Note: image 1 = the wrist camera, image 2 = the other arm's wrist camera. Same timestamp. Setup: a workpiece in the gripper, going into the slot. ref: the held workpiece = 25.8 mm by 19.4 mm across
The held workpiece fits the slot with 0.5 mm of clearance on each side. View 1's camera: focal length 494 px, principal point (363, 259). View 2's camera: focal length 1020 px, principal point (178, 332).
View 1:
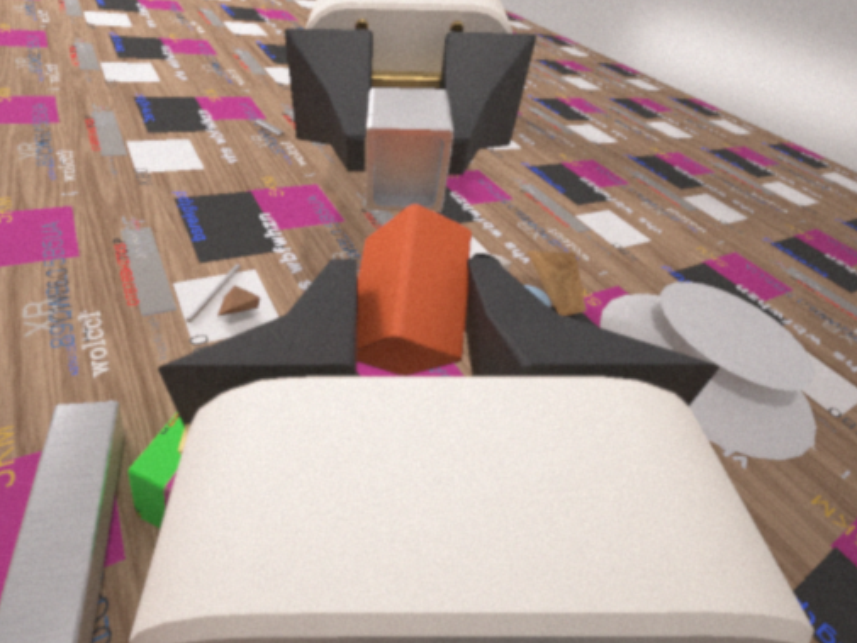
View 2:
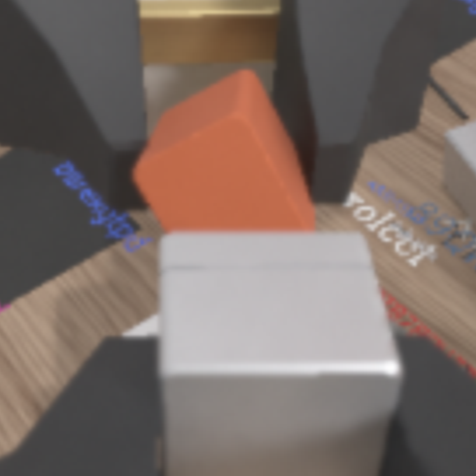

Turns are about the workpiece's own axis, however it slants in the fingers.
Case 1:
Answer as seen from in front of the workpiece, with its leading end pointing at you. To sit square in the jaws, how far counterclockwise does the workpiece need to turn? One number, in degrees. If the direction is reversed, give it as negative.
-29
